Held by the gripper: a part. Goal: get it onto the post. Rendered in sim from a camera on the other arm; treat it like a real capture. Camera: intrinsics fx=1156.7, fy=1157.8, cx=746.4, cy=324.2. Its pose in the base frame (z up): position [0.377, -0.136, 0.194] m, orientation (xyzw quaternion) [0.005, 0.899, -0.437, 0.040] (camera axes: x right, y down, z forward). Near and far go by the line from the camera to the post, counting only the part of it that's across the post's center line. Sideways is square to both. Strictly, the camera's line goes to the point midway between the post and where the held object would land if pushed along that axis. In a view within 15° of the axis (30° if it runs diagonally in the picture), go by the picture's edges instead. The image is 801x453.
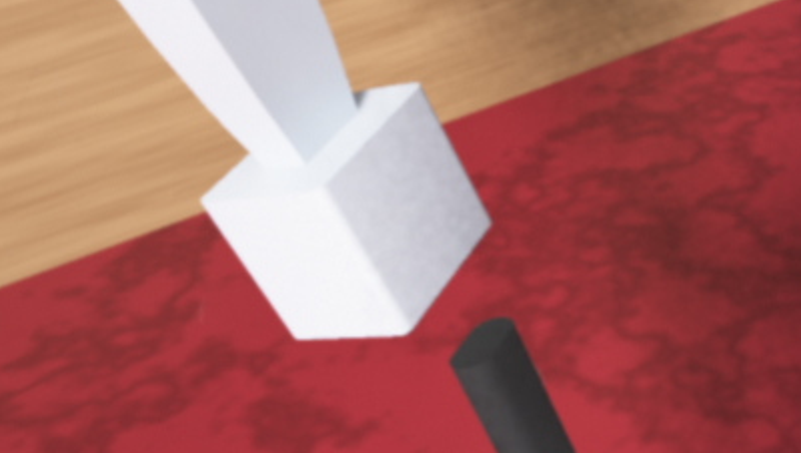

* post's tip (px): [481, 342]
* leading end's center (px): [397, 279]
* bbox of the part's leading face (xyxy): [292, 221, 496, 341]
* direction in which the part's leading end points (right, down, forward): [0.29, 0.76, 0.59]
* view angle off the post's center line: 61.3°
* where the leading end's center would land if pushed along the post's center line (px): [443, 367]
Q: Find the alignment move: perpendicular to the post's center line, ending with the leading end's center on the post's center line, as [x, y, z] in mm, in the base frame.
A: [-3.2, -3.1, 0.5]
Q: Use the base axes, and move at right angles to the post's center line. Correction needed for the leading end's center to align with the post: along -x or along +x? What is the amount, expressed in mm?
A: -x, 3 mm
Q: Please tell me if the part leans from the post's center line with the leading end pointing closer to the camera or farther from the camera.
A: farther
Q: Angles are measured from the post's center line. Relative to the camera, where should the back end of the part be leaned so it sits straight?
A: Away from the camera
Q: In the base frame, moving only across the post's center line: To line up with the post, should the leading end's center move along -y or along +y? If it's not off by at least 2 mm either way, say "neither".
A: -y
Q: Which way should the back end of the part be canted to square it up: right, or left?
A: It should be canted right.
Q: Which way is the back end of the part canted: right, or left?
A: It's canted left.
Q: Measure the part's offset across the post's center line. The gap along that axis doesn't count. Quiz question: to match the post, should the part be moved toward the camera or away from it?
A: Away from it
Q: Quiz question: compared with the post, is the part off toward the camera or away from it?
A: Toward it
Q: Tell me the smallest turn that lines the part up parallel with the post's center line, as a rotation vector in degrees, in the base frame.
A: [3, -1, -1]
